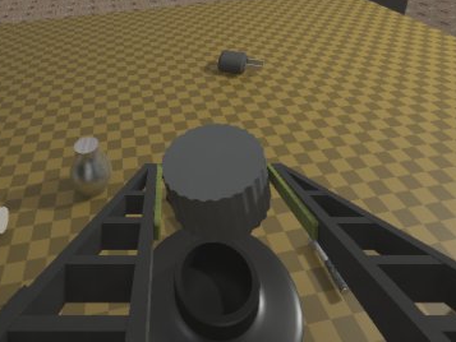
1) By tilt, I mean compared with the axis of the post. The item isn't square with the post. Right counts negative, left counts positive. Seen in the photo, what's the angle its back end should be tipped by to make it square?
-10°
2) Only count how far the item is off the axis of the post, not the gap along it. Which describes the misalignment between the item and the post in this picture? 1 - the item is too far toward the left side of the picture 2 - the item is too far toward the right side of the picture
2
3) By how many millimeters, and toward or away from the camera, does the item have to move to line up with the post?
13 mm toward the camera.
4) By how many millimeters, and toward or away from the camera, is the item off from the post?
13 mm away from the camera.
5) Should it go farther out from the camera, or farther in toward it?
Farther in toward the camera, 13 mm.
